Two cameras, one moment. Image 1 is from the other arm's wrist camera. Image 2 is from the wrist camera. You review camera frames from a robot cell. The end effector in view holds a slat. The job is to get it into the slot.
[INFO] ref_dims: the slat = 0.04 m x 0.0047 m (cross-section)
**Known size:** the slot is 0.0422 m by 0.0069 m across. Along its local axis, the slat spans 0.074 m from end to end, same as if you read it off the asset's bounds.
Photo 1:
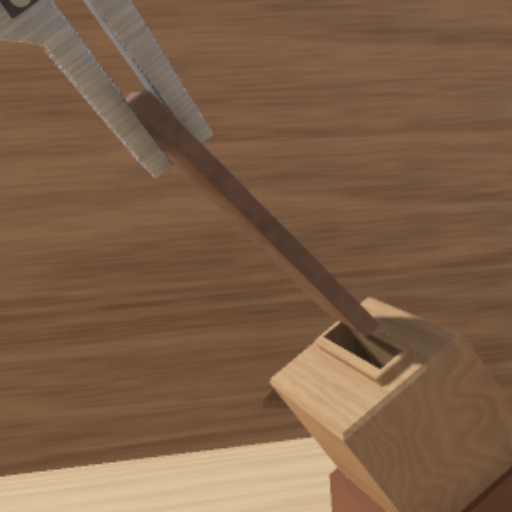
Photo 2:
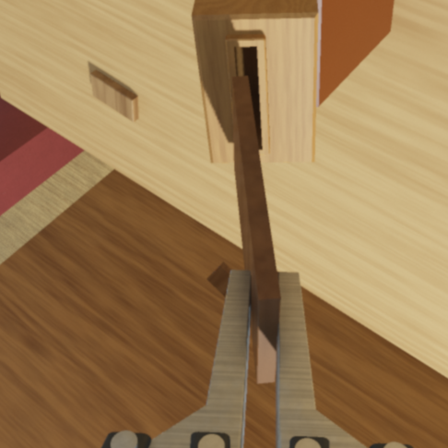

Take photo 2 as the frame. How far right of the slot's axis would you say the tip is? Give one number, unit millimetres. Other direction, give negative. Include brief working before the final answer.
Tip at (240, 124), slot at (249, 102)
Gap along the axis ≈ 5.2 mm
Pushed straight in, it lands at (241, 114)
Its miss has a component of 7.0 px left
Scale that way ≈ 3.1 px/mm
Offset = 7.0 / 3.1 = 2.3 mm
Final answer: -2.3
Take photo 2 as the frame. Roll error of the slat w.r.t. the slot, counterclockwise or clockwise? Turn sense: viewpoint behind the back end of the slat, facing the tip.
Clockwise
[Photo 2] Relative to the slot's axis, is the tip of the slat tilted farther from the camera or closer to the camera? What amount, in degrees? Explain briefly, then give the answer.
Tip at (240, 124)
50 mm back along its center line: (256, 256)
If it were straight, that would be at (229, 252)
The difference has a component of 4.0 px farther from the camera
At about 2.38 px/mm, that's 4.0 / 2.38 = 1.7 mm
Its back end leans asin(1.7 / 50) = 2° that way, so its tip points closer to the camera
Final answer: 2° closer
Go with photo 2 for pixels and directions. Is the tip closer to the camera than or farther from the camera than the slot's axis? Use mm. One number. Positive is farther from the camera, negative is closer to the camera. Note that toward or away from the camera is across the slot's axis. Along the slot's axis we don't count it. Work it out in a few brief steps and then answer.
Photo 2: tip at (240, 124), slot at (249, 102)
Photo 1: tip at (350, 317), slot at (360, 343)
Let g be the gap along the axis, d the offset away from photo 2's camera, and s the offset to the right in photo 2
s ≈ -2.3 mm
In photo 2 it looks 7.5 mm out along the axis: 0.63 g + 0.78 d + 0.01 s = 7.5
In photo 1 it looks 6.8 mm out along the axis: 0.93 g + 0.36 d - 0.02 s = 6.8
Solving: g = 5.1 mm, d = 5.5 mm
Final answer: 5.5
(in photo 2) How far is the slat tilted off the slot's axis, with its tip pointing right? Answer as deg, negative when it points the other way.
-8
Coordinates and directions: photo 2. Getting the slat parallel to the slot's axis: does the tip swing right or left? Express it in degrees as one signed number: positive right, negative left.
8
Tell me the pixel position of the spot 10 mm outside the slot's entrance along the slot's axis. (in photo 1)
(337, 313)
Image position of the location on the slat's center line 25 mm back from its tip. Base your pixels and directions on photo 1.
(281, 248)
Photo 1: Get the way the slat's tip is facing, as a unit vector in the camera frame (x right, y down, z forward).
[0.66, 0.65, 0.39]
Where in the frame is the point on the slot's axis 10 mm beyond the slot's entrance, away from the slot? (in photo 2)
(247, 122)
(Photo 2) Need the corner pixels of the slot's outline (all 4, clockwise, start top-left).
(233, 46), (257, 46), (262, 150), (242, 150)
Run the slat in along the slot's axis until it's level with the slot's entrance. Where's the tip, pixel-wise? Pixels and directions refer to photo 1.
(361, 332)
